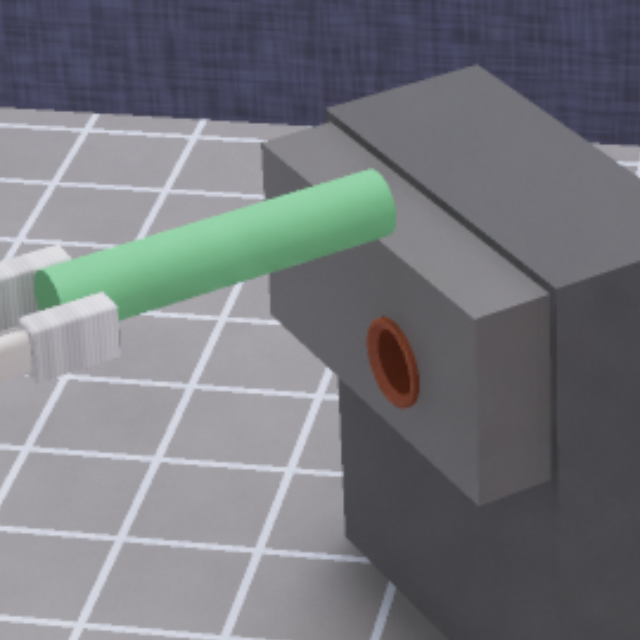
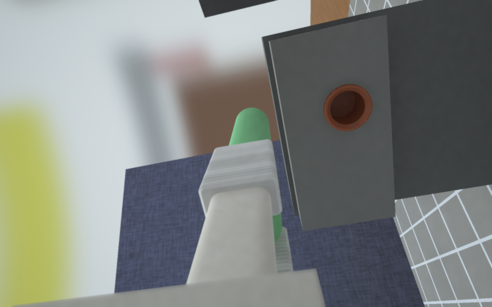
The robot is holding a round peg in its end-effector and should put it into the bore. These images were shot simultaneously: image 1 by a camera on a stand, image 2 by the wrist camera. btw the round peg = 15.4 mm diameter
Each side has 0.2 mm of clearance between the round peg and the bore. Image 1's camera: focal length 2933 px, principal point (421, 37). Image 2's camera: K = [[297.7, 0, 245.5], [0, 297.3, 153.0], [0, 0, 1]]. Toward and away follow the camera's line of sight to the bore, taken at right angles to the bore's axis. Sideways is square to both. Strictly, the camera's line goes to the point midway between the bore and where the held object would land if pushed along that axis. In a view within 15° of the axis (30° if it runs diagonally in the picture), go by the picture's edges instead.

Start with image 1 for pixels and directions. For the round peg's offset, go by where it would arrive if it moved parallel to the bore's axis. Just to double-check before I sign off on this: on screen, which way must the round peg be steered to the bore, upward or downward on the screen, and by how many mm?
Downward, 35.4 mm

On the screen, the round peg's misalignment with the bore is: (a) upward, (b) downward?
(a) upward

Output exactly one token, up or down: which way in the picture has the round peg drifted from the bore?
up

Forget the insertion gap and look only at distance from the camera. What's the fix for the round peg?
Move it away from the camera.
